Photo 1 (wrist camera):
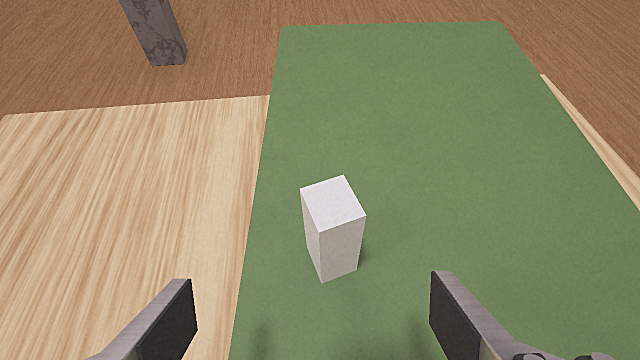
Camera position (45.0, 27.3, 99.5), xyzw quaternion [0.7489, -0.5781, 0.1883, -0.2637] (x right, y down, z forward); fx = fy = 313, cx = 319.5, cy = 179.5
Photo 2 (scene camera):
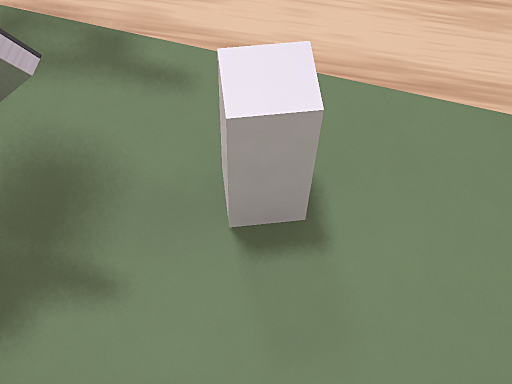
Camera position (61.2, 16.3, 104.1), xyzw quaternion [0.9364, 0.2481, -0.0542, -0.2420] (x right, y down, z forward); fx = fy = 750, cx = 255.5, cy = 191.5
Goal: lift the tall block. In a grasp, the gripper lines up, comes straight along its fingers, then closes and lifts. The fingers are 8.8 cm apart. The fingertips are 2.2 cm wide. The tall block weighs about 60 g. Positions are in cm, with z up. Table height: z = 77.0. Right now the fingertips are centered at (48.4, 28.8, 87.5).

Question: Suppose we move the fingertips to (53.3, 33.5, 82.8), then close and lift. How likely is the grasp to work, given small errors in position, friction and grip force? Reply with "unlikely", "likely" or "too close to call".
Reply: unlikely

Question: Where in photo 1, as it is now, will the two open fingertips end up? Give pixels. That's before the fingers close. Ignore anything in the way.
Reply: (192, 226) and (335, 221)
